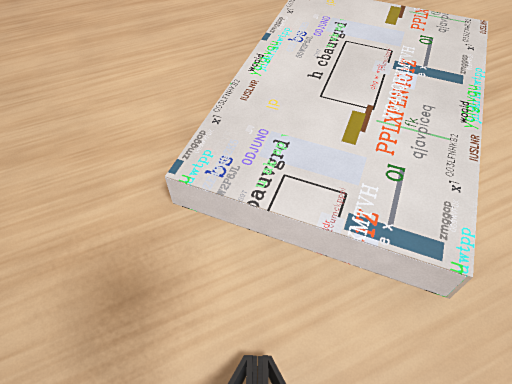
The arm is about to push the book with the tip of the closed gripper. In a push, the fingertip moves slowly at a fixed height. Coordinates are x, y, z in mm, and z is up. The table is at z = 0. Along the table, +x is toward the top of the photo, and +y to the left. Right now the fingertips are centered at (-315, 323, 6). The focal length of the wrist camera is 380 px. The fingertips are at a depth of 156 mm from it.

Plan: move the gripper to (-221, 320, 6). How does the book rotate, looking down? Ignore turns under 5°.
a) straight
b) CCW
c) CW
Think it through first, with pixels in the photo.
The push goes from (257, 362) to (261, 183).
In the photo, it goes mostly up.
The center of mass is at (353, 99). Projected to the push's height, it's at (351, 106).
The push's line passes left of the center of mass.
Pushing up, left of the center of mass, turns it clockwise.
Answer: c
